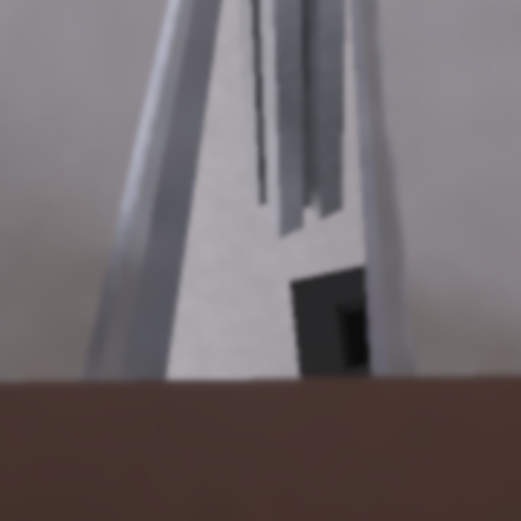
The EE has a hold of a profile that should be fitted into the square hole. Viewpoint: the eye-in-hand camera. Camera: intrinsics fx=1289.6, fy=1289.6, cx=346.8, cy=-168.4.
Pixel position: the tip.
[294, 199]
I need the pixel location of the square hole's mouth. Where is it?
[379, 327]
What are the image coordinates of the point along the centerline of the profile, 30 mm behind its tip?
[292, 47]
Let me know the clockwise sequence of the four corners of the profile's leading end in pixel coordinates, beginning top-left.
[247, 188], [308, 161], [342, 209], [280, 238]
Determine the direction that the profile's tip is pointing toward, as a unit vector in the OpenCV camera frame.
[-0.01, 0.82, 0.58]
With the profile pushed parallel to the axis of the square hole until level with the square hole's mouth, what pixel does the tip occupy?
[328, 336]
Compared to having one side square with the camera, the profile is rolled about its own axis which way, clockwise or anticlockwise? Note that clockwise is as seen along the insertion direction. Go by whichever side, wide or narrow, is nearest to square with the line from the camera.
anticlockwise
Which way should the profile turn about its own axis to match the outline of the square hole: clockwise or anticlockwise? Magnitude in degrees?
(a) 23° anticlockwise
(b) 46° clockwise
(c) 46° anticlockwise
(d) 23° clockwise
d
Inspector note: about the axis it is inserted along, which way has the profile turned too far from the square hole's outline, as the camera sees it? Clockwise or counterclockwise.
counterclockwise
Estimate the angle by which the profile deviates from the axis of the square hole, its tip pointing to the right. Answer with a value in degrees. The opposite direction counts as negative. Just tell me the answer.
-9
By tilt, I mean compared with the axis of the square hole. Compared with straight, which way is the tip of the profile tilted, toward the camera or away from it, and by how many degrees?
Away from the camera, 9°
